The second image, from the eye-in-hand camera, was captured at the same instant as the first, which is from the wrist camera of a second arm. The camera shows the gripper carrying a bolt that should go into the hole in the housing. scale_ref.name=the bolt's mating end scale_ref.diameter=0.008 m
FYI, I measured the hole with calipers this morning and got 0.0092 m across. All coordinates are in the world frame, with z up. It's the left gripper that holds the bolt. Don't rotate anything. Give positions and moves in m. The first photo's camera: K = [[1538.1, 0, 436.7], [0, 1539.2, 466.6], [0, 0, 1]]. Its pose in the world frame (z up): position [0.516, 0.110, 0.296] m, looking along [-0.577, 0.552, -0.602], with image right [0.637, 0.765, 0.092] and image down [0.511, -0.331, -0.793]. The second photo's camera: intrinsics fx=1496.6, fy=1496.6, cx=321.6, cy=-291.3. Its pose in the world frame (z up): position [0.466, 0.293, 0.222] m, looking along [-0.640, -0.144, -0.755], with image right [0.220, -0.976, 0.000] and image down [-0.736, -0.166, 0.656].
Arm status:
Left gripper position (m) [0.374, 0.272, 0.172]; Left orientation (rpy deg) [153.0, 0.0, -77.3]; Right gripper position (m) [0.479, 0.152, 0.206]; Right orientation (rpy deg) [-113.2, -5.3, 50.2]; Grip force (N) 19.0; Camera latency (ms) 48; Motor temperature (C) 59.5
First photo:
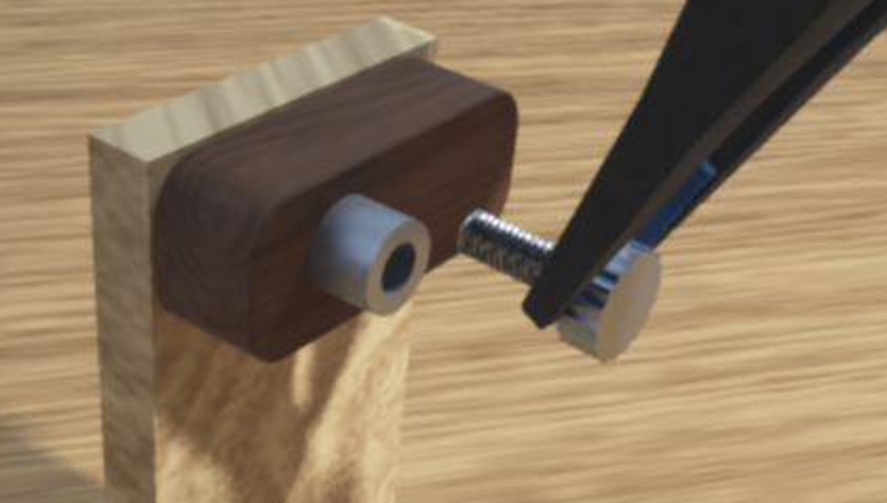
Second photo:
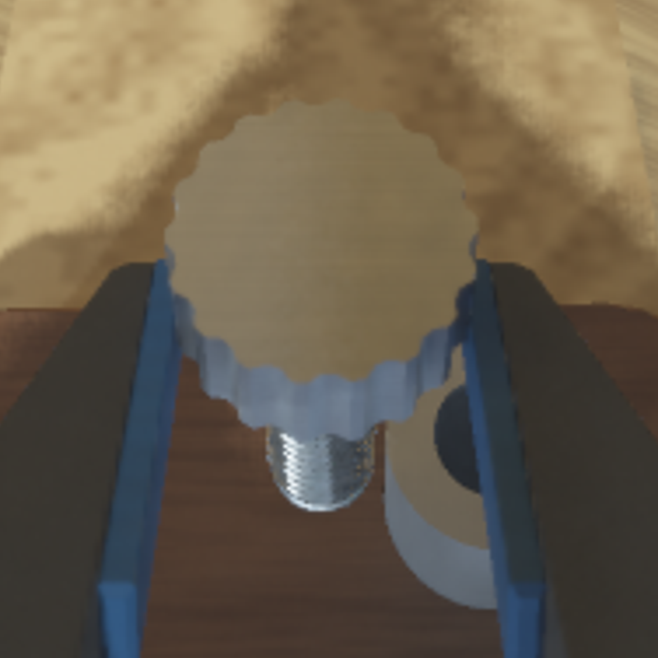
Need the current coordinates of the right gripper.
[0.479, 0.152, 0.206]
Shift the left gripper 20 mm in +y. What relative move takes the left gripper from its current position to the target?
[0.000, 0.020, 0.000]
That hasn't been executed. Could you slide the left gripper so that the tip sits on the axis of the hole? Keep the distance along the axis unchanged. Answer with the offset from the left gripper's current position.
[0.003, -0.013, -0.003]
